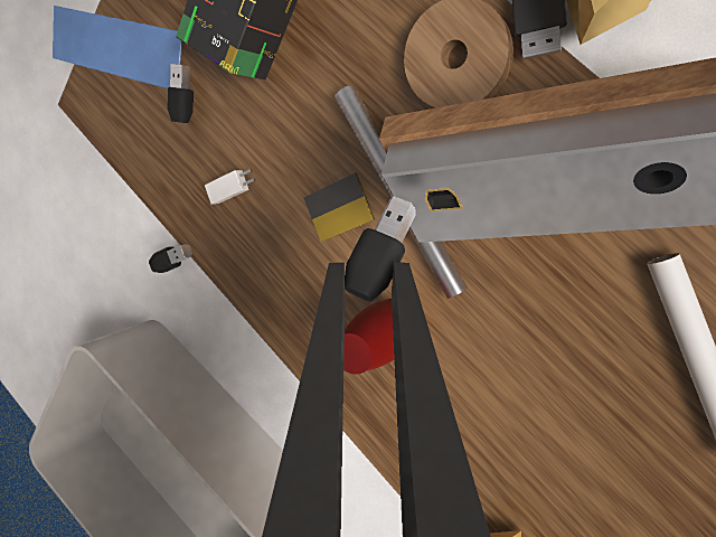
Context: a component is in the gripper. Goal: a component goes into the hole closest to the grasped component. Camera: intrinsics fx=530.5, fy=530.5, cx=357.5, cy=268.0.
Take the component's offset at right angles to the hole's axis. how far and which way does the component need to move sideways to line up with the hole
11 mm right
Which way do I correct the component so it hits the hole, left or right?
right
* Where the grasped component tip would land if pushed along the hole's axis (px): (406, 189)
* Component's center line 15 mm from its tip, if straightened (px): (392, 246)
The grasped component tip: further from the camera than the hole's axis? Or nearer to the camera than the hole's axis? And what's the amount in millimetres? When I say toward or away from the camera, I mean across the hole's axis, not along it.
1 mm nearer
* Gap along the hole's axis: 6 mm
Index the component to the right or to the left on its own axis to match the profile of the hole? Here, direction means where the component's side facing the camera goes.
Left
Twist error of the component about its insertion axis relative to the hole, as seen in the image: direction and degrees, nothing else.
clockwise 23°
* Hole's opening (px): (442, 199)
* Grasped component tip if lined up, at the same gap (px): (439, 214)
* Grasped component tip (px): (403, 204)
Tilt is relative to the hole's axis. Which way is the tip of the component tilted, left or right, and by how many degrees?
Right, 13 degrees
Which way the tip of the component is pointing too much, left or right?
It points too much to the right.
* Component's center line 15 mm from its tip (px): (380, 249)
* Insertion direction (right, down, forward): [0.23, -0.84, 0.50]
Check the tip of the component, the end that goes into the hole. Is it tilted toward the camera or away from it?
Toward the camera
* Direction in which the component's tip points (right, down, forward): [0.44, -0.87, 0.23]
